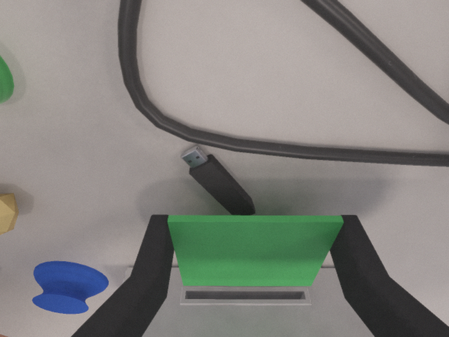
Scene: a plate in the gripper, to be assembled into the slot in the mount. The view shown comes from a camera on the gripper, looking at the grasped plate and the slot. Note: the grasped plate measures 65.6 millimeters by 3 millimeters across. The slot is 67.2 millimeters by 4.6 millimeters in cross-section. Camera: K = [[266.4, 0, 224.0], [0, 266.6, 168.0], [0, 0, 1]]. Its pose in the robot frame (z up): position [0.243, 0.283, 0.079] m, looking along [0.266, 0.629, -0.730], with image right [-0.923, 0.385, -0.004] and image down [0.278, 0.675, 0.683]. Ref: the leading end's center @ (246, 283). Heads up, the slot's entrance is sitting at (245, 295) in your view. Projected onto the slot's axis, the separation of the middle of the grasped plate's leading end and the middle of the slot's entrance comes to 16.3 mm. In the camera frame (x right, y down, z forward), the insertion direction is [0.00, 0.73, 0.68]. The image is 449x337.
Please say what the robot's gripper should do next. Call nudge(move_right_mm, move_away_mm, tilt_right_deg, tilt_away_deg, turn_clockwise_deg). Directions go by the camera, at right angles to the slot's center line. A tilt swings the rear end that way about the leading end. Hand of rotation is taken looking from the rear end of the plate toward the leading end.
nudge(-0.2, 0.4, 0, 0, 0)

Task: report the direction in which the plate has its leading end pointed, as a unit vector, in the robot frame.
[0.38, 0.92, 0.00]

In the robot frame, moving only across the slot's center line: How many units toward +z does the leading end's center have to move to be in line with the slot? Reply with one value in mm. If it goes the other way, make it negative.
-0.4

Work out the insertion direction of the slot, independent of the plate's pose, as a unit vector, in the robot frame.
[0.38, 0.92, 0.00]
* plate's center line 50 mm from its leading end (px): (254, 227)
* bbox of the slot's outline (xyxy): [184, 290, 305, 299]
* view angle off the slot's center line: 22°
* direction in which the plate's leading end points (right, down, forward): [0.00, 0.73, 0.68]
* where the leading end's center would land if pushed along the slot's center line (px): (245, 295)
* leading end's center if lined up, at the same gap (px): (246, 282)
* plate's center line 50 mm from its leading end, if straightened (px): (253, 227)
